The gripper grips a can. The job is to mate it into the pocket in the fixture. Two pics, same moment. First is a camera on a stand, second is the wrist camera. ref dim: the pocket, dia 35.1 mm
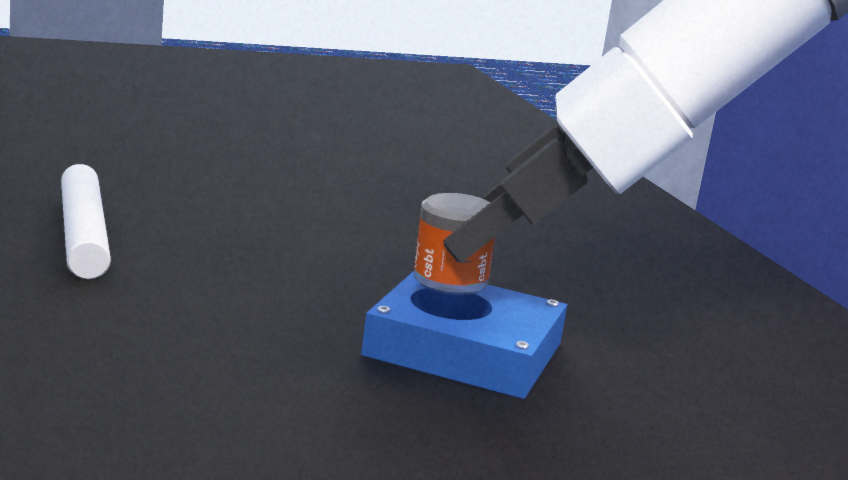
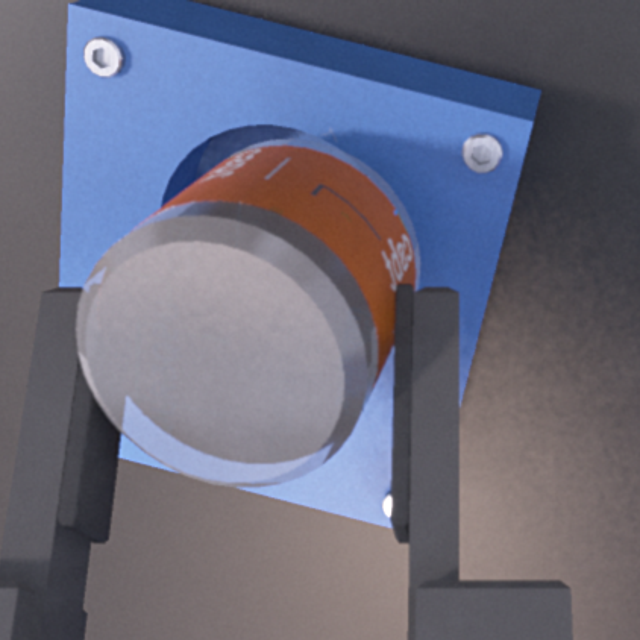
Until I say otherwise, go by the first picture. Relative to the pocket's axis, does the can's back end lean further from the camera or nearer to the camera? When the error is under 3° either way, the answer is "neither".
neither

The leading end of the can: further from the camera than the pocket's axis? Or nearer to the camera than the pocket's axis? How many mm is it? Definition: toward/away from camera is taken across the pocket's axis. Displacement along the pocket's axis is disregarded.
further, 6.4 mm

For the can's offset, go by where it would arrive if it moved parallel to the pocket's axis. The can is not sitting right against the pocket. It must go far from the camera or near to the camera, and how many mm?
Near to the camera, by 6.4 mm.

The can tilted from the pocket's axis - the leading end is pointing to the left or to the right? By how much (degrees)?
right, 1°

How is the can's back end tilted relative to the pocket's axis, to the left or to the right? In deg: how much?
left, 1°
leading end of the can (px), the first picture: (450, 282)
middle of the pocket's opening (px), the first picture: (451, 303)
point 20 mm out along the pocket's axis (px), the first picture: (457, 259)
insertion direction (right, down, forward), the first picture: [-0.13, 0.94, 0.33]
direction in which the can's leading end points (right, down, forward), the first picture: [-0.11, 0.93, 0.34]
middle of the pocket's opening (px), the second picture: (277, 246)
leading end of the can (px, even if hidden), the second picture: (306, 253)
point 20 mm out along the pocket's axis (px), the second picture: (231, 302)
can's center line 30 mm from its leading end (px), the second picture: (231, 346)
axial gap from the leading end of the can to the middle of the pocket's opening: 6.9 mm
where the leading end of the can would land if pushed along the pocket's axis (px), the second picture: (319, 235)
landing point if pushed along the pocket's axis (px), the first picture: (448, 297)

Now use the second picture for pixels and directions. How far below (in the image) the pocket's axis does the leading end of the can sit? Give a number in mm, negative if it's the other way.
-1.9

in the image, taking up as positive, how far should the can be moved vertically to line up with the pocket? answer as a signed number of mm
-1.9 mm
